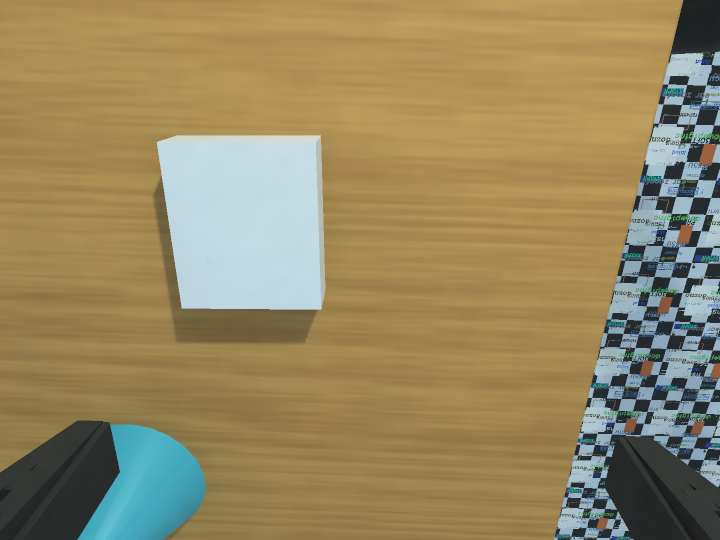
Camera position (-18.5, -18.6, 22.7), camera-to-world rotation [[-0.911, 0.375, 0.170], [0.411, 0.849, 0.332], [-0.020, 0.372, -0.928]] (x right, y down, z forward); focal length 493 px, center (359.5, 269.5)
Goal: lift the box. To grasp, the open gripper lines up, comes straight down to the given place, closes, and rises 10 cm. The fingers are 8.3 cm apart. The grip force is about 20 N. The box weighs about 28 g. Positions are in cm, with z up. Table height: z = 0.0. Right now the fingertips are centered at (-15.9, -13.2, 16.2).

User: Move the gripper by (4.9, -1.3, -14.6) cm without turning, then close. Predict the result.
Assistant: It's held firmly, and lifts cleanly.
